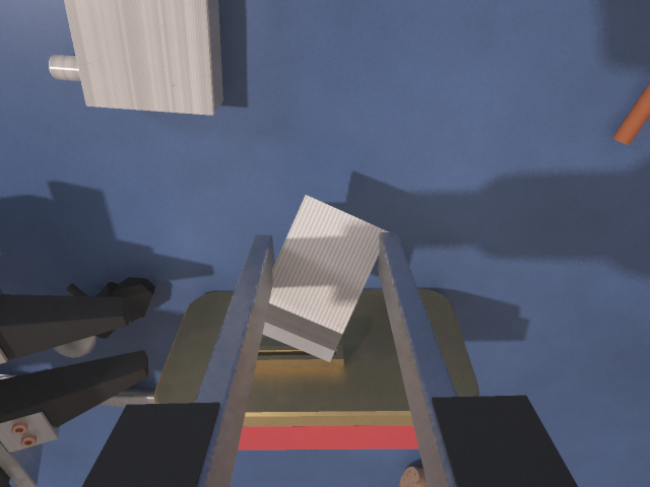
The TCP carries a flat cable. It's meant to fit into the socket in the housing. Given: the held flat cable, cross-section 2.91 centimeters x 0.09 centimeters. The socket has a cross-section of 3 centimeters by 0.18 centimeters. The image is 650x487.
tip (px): x=288, y=344
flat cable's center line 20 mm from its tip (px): x=314, y=288
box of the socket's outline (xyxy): [252, 350, 336, 354]
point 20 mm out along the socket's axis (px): x=290, y=310
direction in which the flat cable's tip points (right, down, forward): [-0.41, 0.91, 0.05]
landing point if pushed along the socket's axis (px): x=291, y=374
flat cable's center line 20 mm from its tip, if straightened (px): x=283, y=296
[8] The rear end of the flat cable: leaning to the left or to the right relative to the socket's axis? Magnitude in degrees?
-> 29° right
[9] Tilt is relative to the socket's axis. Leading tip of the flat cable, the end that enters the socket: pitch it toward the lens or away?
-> Away
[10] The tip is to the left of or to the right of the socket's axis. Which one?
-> left
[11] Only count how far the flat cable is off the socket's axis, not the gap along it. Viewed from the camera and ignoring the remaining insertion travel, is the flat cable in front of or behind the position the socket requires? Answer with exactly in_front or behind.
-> in_front
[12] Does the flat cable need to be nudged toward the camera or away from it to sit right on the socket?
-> Away from it
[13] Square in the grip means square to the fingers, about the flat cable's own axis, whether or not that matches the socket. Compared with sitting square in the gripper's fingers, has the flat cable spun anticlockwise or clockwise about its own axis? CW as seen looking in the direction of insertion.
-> anticlockwise
